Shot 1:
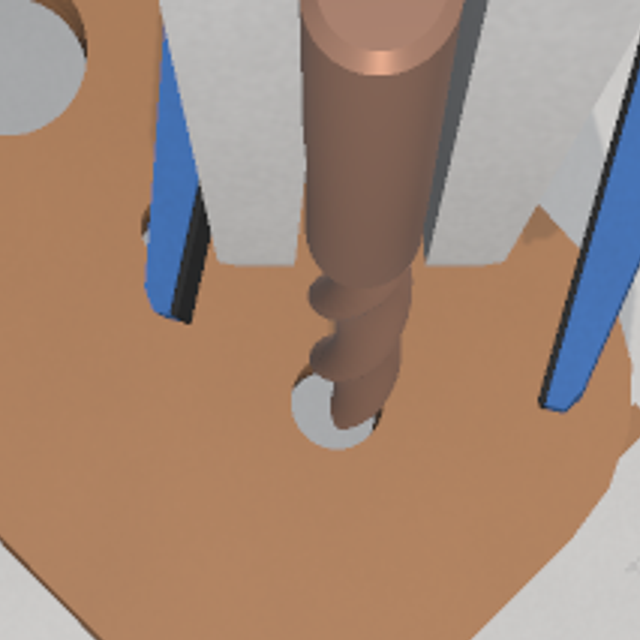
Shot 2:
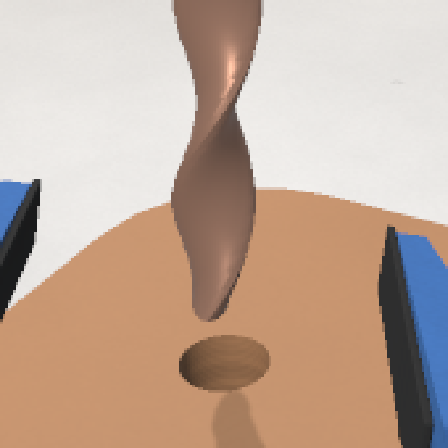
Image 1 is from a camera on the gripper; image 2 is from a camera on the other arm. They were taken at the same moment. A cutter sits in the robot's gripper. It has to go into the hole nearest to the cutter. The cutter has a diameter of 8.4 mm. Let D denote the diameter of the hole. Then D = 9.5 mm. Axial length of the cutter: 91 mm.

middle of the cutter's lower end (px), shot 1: (353, 387)
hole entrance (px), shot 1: (337, 400)
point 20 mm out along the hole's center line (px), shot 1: (362, 351)
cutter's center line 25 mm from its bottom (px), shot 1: (357, 321)
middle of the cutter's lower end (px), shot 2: (211, 298)
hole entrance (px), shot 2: (224, 362)
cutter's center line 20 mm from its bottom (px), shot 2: (214, 120)
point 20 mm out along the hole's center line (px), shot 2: (207, 193)
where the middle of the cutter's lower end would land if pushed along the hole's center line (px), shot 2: (217, 361)
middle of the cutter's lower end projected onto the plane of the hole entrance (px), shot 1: (343, 404)
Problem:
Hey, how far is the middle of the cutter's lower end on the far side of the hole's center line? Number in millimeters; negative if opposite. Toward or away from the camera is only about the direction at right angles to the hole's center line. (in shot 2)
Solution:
0.3
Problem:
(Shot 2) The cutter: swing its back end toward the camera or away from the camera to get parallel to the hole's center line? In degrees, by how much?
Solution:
1 degree toward
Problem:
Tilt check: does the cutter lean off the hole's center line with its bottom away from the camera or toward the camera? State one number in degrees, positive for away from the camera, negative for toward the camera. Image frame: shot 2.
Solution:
-1
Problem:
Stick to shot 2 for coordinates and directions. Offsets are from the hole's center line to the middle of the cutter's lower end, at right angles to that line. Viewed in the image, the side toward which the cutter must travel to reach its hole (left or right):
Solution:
Right
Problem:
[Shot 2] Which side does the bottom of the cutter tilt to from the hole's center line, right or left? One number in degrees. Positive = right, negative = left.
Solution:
-6
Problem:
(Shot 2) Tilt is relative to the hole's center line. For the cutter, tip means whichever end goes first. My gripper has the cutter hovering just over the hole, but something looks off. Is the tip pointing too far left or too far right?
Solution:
Too far left.
